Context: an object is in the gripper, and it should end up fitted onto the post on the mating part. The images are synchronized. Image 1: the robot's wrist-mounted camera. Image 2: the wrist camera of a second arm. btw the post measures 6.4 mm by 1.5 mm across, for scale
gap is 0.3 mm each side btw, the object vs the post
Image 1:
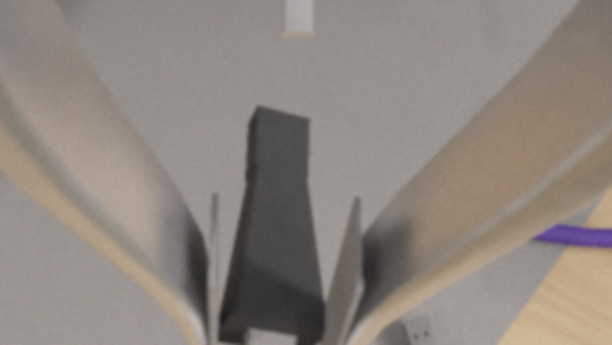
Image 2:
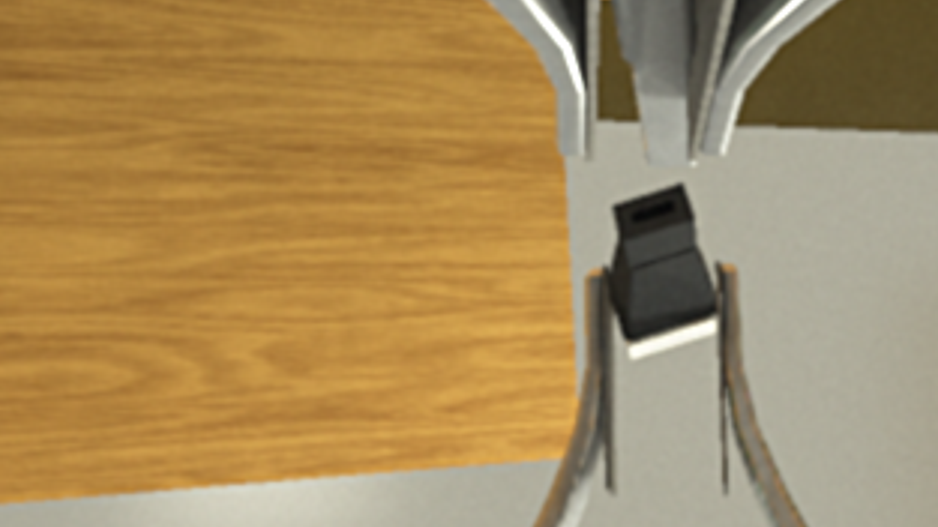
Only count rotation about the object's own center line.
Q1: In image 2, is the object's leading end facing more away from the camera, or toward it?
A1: toward

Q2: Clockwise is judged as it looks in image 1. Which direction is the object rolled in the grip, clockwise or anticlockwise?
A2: clockwise

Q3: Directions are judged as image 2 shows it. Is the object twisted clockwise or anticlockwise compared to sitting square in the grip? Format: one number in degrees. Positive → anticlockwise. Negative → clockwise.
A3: 17

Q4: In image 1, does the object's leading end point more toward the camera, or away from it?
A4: away
